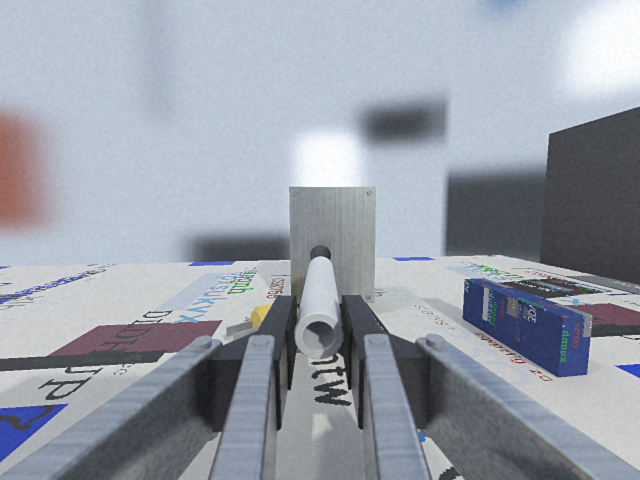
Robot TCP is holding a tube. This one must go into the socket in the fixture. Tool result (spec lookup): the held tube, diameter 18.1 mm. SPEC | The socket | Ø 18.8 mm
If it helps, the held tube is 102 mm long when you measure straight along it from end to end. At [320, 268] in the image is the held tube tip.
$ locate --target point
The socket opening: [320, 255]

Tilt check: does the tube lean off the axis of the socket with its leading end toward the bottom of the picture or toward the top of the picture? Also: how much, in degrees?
Up, 1°
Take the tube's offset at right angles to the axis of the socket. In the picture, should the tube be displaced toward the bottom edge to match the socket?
No
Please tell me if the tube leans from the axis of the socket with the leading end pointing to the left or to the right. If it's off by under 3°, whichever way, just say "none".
none
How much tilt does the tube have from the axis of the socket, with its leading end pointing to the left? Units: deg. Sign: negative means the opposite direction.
-1
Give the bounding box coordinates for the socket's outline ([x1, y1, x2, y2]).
[310, 245, 331, 266]
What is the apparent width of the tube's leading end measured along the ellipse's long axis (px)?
24 px
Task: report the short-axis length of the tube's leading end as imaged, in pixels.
24 px
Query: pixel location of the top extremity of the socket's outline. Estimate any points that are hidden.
[320, 245]
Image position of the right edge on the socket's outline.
[331, 255]
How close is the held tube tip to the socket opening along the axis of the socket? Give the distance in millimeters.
Can't tell exactly when looking along the axis: probably 35 to 60 mm. A look from the side would help.
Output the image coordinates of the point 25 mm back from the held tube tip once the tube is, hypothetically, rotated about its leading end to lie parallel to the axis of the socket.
[321, 276]
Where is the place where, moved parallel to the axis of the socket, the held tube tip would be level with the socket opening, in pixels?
[320, 258]
